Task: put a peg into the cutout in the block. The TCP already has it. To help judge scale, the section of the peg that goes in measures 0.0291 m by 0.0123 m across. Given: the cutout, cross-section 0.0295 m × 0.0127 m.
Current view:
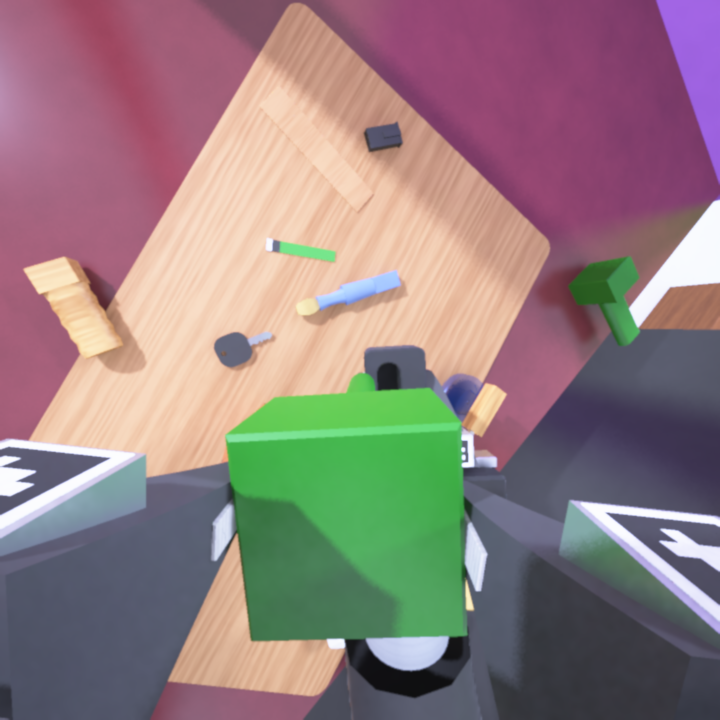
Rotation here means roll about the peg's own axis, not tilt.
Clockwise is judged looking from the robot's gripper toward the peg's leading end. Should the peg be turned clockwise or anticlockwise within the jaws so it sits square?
clockwise
